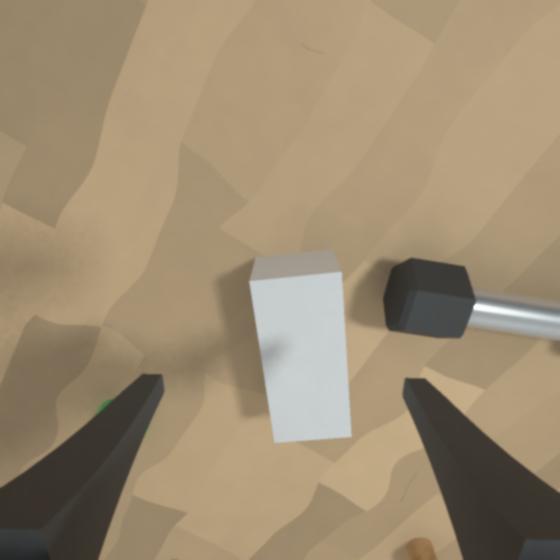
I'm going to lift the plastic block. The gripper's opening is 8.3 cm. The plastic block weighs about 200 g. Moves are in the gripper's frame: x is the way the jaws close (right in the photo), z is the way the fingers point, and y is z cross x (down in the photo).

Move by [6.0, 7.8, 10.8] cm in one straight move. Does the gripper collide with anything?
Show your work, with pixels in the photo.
Path of the gripper's tip: [283, 384] to [368, 381]
Height above the table: 11.6 cm to 0.7 cm
After 10.0 cm, a finger hits the plastic block at [274, 386].
Answer: Yes.

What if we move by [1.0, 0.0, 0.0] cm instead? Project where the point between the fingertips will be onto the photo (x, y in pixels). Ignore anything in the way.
[312, 383]

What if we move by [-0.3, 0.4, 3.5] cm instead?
[276, 341]

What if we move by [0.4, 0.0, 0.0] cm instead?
[293, 384]

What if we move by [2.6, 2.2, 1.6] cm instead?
[347, 406]
